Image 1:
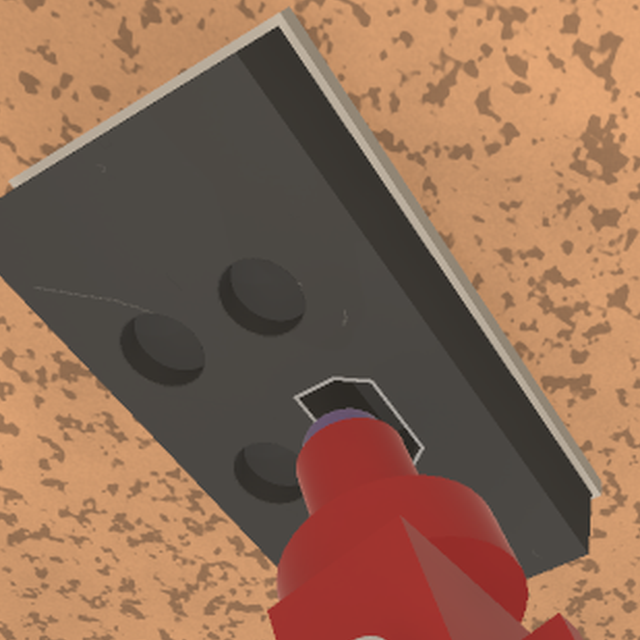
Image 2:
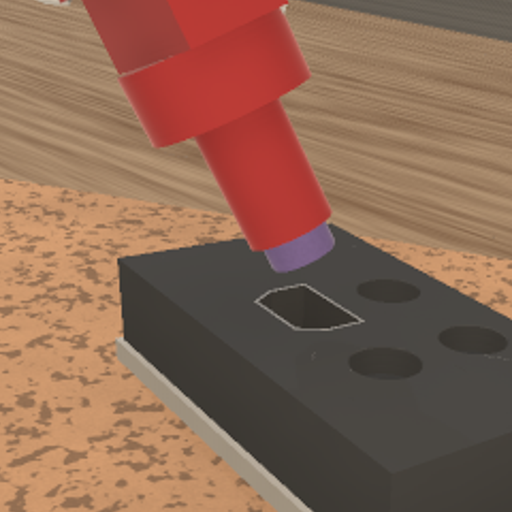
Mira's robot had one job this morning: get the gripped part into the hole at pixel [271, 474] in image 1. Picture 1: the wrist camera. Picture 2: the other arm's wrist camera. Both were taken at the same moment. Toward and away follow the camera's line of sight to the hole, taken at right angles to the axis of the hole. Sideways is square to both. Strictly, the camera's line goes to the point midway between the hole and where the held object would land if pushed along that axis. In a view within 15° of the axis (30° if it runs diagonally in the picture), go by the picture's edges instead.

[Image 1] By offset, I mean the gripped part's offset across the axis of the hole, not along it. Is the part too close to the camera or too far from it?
Too close

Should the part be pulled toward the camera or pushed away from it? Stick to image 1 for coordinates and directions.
pushed

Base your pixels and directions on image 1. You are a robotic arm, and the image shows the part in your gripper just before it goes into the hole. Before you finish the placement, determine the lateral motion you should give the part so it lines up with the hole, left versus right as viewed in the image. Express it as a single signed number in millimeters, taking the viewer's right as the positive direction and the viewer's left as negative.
-8.1 mm

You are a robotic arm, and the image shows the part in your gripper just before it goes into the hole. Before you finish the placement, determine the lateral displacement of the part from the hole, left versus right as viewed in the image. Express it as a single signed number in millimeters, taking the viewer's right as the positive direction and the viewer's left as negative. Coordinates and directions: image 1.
+8.1 mm

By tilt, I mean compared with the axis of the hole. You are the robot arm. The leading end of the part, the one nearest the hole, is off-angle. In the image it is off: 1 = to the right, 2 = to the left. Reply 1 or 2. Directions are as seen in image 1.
2
